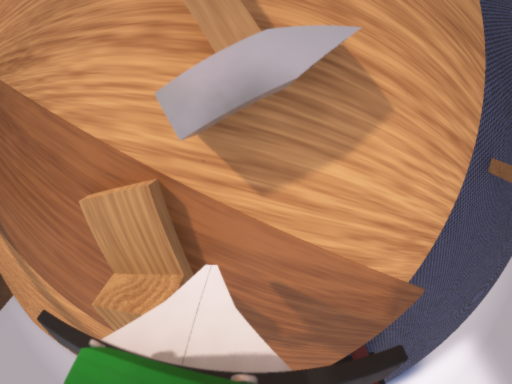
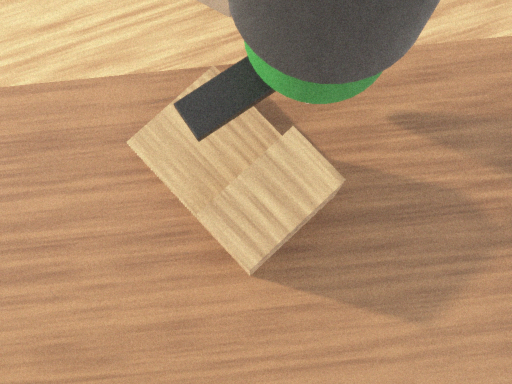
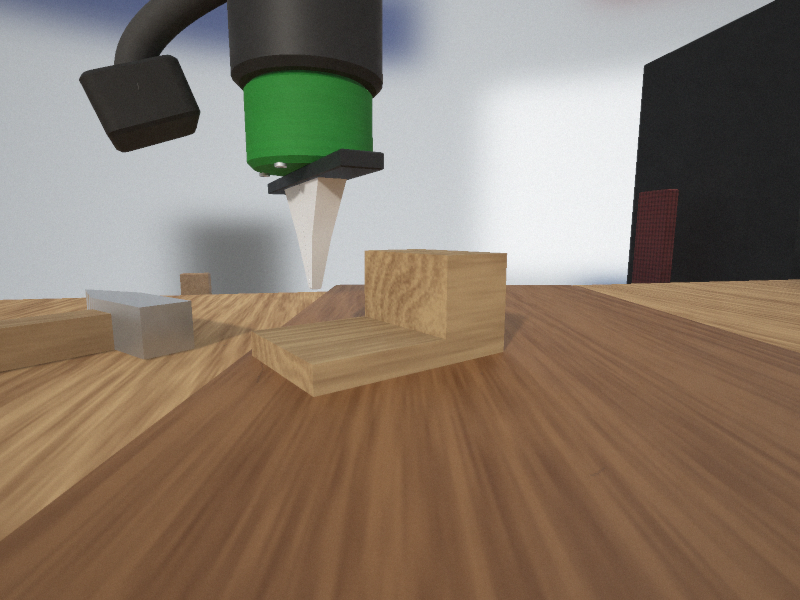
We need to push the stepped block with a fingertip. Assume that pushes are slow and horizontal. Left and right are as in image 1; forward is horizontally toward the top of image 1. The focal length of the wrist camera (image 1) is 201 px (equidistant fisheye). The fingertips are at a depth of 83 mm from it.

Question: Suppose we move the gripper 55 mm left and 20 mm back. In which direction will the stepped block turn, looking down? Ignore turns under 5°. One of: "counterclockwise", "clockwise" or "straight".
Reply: straight
